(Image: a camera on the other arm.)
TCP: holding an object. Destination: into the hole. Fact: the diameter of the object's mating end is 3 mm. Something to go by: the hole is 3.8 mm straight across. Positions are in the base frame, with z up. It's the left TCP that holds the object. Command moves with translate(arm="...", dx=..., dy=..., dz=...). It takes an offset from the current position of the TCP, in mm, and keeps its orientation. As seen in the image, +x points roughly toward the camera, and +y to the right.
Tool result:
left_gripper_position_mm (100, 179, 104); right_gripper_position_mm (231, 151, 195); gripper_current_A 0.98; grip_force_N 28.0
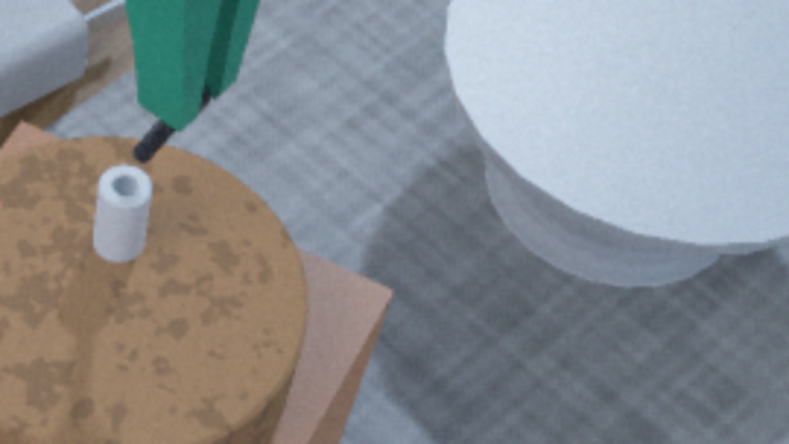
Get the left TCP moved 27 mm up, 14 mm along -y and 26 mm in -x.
translate(arm="left", dx=-26, dy=-14, dz=27)

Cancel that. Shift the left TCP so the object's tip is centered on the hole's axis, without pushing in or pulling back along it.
translate(arm="left", dx=3, dy=-2, dz=0)

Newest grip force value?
28.0 N
